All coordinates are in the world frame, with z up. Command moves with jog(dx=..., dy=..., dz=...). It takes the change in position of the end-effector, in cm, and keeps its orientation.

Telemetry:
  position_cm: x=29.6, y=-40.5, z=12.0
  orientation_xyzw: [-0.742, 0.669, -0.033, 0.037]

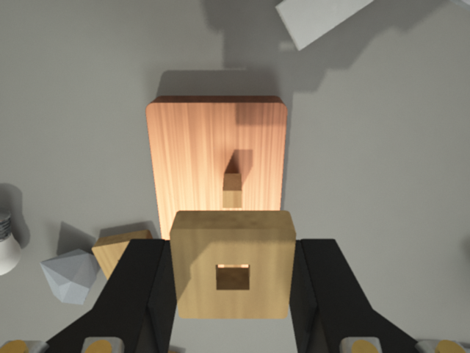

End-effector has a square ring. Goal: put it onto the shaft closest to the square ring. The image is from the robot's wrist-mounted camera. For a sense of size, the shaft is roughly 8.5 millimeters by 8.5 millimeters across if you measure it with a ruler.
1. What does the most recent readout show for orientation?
[-0.742, 0.669, -0.033, 0.037]
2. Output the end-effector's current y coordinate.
-40.5 cm
